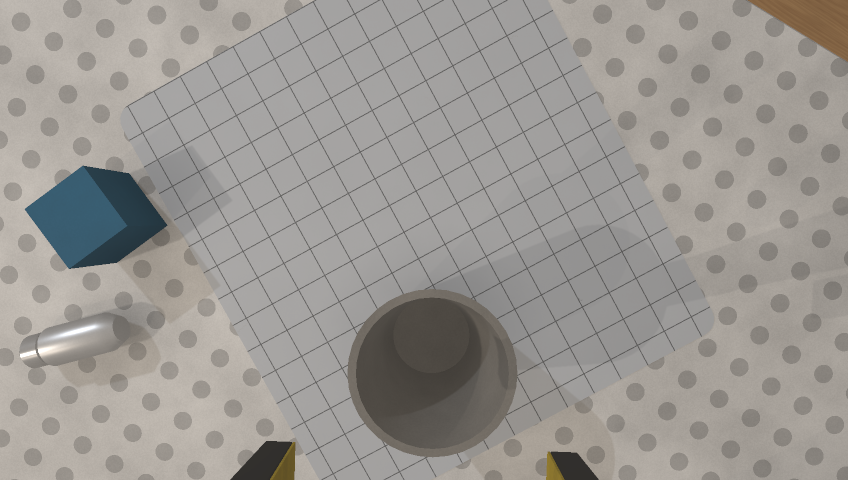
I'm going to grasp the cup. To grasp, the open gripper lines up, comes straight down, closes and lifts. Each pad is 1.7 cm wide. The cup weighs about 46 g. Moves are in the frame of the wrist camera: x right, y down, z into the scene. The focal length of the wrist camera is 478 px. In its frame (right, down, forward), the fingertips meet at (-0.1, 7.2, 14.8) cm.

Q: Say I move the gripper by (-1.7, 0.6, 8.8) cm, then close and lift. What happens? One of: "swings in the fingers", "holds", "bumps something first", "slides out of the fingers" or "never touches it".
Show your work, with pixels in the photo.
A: Open fingertips: (308, 396) and (465, 402)
Their height above the table: 3.1 cm
Way in: a finger hits the cup at (473, 442).
Answer: bumps something first
